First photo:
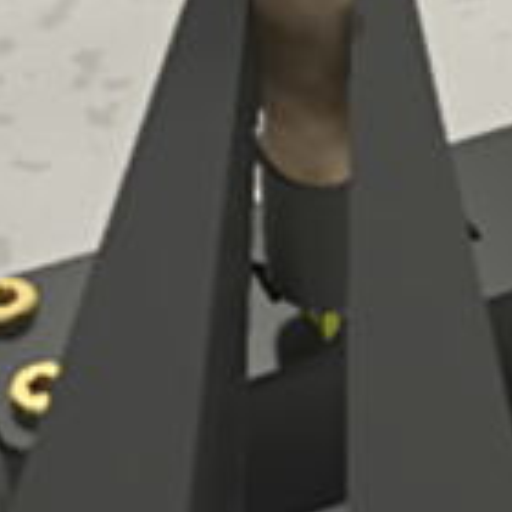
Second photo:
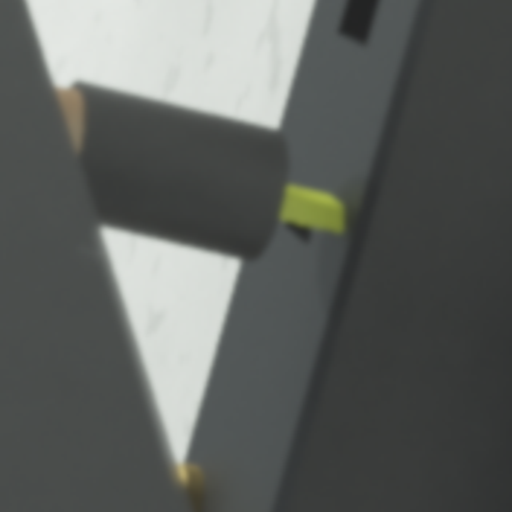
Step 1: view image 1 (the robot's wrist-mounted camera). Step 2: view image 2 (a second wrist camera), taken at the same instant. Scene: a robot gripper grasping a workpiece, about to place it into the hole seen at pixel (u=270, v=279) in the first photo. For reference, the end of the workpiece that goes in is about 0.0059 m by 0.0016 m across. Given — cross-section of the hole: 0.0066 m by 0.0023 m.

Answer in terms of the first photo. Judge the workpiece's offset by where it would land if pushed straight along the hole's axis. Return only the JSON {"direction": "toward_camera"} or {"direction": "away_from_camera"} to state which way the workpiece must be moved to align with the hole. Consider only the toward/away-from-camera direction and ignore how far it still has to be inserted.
{"direction": "away_from_camera"}

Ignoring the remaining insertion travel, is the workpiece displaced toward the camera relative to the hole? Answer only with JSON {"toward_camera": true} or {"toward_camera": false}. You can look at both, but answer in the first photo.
{"toward_camera": true}

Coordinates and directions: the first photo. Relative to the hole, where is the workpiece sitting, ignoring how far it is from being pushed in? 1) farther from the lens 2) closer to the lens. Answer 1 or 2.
2

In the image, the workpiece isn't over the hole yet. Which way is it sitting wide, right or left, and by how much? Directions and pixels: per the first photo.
Right, 4.2 mm
